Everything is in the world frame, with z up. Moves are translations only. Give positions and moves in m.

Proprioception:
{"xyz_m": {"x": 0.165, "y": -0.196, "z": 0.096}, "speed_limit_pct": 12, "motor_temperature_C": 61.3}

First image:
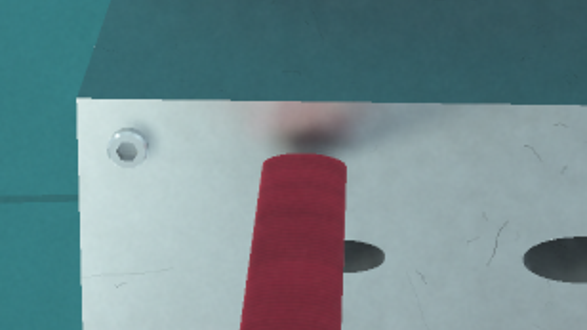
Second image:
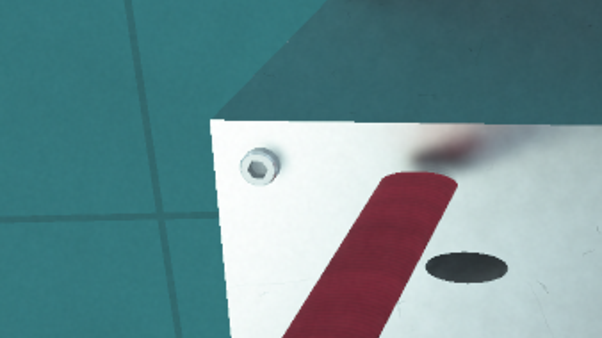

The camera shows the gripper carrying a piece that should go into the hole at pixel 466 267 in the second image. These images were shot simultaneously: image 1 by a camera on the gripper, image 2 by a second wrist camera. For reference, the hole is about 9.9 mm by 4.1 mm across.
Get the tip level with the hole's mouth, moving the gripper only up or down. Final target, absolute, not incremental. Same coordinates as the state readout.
{"x": 0.165, "y": -0.196, "z": 0.093}
